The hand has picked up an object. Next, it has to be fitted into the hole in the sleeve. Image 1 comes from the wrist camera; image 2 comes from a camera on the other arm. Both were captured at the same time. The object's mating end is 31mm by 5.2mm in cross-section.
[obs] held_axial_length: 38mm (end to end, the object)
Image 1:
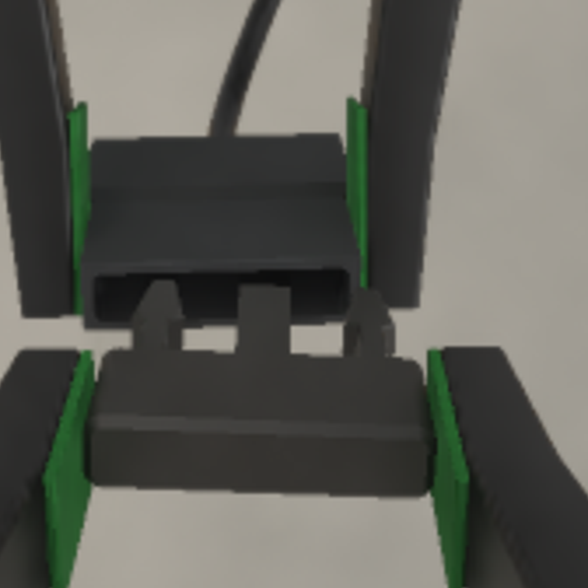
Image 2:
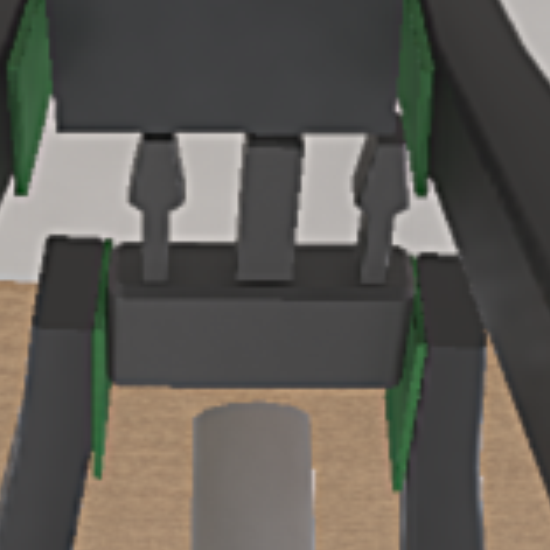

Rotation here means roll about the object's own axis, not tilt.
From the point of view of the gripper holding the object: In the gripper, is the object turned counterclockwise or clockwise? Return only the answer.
clockwise
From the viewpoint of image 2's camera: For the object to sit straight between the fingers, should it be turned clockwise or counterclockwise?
clockwise
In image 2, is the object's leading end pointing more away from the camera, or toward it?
toward
